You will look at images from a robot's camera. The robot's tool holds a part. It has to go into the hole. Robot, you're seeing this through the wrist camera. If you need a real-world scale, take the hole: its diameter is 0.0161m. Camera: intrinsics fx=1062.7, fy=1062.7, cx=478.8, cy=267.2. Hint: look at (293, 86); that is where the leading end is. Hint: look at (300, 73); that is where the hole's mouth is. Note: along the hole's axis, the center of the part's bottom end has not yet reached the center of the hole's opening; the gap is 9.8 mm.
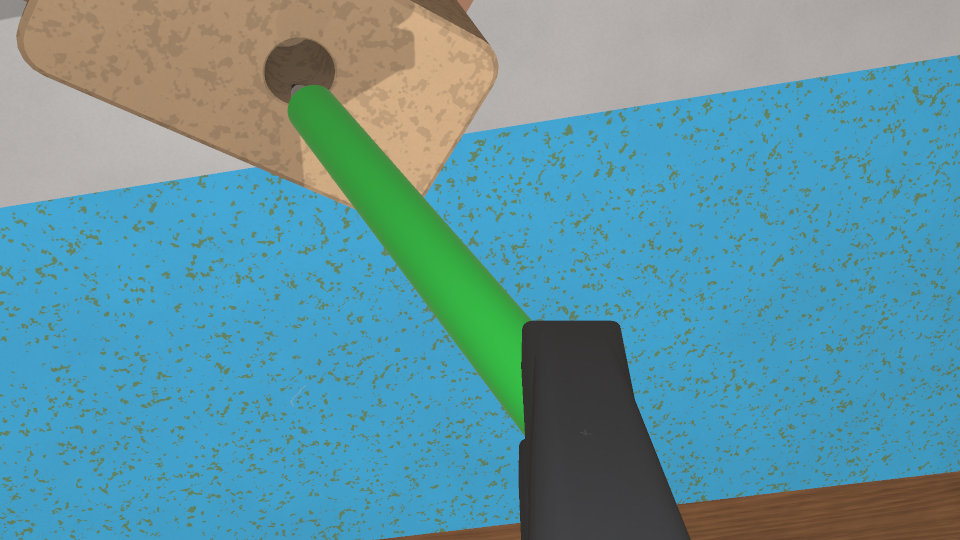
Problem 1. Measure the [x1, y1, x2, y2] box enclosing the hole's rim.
[264, 39, 334, 105]
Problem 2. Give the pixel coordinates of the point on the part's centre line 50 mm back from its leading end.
(368, 178)
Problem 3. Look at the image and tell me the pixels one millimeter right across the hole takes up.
4.4
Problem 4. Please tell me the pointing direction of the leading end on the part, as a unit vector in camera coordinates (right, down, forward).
[-0.41, -0.47, 0.78]
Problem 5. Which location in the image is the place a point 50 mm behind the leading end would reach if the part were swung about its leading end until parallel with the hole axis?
(319, 187)
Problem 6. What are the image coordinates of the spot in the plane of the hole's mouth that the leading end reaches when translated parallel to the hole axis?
(289, 70)
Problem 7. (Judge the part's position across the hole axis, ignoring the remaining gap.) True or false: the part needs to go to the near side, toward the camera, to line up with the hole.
False
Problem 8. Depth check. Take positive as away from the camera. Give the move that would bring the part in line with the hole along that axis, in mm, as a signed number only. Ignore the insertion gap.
+1.2
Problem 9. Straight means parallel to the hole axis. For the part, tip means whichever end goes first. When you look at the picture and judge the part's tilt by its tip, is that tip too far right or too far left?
The tip is too far left.
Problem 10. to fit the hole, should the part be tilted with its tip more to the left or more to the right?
right
